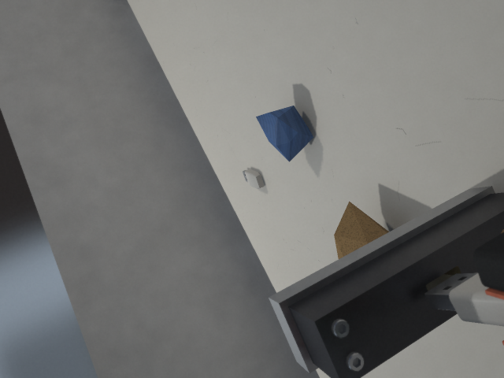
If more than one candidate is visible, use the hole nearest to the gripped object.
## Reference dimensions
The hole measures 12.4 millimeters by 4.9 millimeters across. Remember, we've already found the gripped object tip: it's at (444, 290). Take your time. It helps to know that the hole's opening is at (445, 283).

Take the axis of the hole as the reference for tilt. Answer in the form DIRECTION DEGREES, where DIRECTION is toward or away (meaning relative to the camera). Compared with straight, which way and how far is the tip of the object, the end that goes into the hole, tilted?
away 5

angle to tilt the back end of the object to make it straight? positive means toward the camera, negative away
-5°
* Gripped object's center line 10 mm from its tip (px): (472, 291)

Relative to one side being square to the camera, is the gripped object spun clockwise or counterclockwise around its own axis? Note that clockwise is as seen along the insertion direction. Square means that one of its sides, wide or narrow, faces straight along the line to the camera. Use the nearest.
Counterclockwise

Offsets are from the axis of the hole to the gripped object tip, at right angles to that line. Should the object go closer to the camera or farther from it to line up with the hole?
Farther
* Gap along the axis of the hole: 3.4 mm
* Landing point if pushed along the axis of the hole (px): (435, 288)
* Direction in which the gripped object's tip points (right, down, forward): [-0.20, 0.24, 0.95]
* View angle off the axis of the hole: 42°

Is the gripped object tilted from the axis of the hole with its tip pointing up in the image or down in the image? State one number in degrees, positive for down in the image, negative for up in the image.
7

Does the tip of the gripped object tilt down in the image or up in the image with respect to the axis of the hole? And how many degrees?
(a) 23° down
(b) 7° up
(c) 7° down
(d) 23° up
c
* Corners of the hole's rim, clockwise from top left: (425, 285), (457, 265), (464, 281), (432, 301)
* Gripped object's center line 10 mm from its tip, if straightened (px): (474, 297)
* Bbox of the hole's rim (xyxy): [425, 265, 464, 301]
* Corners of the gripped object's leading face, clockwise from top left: (423, 293), (456, 273), (464, 288), (432, 309)
